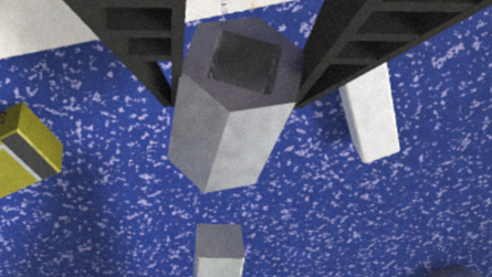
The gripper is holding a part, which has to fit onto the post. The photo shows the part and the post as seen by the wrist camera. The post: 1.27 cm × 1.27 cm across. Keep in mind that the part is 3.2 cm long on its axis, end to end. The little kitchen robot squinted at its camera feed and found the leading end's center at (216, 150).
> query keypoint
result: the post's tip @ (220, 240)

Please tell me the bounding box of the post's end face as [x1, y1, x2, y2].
[196, 223, 245, 258]
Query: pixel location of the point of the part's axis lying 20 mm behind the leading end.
(232, 100)
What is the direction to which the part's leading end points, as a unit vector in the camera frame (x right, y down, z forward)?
[-0.07, 0.46, 0.88]
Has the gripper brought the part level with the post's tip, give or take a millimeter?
no
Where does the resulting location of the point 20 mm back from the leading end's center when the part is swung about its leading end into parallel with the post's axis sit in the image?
(223, 79)
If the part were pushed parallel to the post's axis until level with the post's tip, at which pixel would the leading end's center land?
(209, 224)
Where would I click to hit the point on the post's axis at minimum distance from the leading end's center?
(229, 166)
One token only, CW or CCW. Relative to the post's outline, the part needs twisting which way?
CCW
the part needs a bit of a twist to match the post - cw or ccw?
ccw
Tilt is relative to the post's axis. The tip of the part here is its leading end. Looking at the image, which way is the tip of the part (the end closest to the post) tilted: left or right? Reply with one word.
left
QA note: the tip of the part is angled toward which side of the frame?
Left
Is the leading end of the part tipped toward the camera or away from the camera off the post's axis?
away
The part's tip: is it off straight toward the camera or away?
Away, by 19°.
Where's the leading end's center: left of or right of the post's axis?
left
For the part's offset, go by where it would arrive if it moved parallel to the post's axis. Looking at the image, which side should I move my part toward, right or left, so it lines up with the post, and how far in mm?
Right, 3.4 mm
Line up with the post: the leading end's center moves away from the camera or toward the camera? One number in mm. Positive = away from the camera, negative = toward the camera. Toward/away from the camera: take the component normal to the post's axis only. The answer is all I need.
-5.6
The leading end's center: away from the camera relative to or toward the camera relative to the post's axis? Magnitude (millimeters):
away, 5.6 mm
